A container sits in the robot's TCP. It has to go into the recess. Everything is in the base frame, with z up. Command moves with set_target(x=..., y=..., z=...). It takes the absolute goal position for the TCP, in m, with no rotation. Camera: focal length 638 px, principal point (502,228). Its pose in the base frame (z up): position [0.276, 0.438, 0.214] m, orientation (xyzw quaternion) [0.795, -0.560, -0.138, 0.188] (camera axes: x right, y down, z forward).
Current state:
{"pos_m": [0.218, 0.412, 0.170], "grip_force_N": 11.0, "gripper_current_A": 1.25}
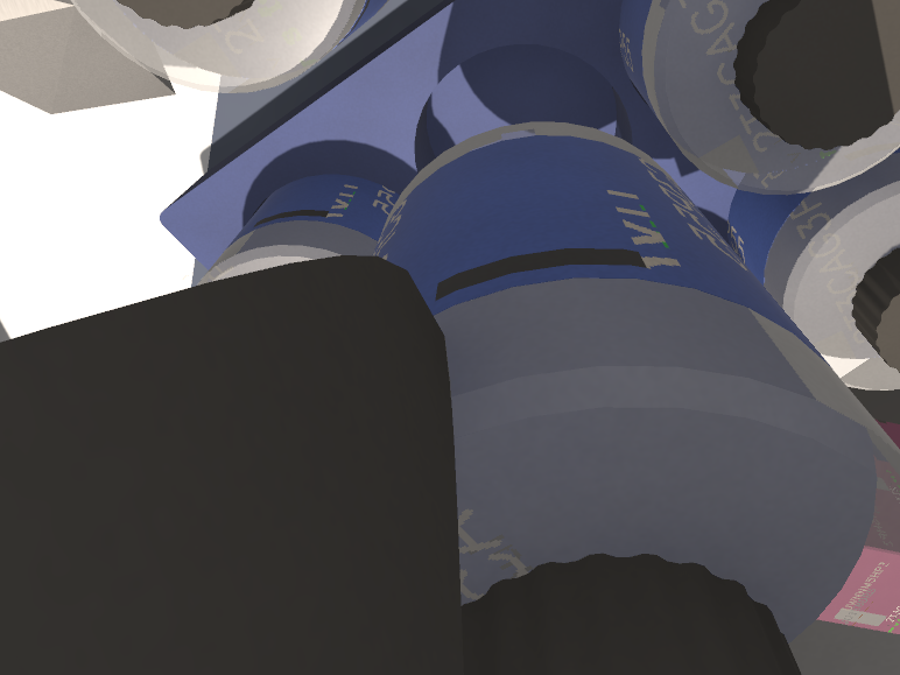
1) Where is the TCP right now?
[0.218, 0.412, 0.170]
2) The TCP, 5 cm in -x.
set_target(x=0.168, y=0.412, z=0.170)
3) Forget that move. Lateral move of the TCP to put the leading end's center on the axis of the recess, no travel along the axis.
set_target(x=0.217, y=0.413, z=0.170)
